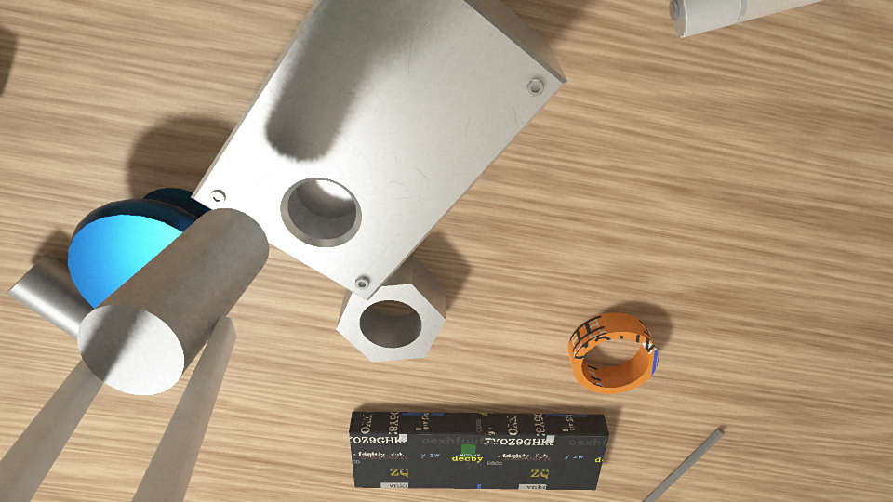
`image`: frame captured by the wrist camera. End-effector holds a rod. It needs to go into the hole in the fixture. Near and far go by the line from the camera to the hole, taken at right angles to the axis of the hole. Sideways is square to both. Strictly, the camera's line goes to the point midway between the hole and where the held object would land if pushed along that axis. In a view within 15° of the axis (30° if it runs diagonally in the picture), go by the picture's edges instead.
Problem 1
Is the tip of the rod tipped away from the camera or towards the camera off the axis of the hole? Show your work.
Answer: If it were straight, the rod would be seen about 38° from end-on
It's seen about 32° from end-on
Its back end leans 38 - 32 = 6° towards the camera, so its tip points away from the camera
Final answer: Away

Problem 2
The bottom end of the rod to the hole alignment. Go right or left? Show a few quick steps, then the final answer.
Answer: Tip at [230, 243], hole at [321, 213]
Gap along the axis ≈ 23.8 mm
Pushed straight in, it lands at [257, 193]
Its miss has a component of 66.3 px left
Scale that way ≈ 3.98 px/mm
Offset = 66.3 / 3.98 = 16.7 mm
Final answer: Right
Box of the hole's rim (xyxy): [286, 183, 355, 242]
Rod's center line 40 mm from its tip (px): [141, 340]
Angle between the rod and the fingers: 10°
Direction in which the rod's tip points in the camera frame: [0.06, -0.41, 0.91]
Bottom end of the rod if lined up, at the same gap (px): [303, 265]
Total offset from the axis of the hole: 16.8 mm
